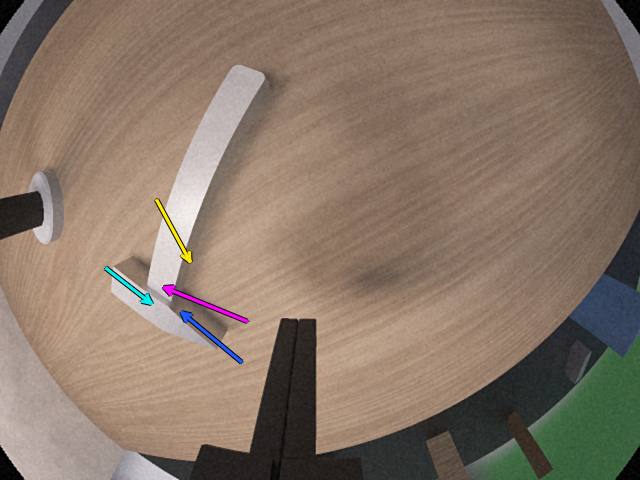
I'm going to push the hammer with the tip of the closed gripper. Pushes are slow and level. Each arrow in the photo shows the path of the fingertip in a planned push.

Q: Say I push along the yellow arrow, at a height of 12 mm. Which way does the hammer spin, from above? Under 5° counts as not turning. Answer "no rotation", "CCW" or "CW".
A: CW
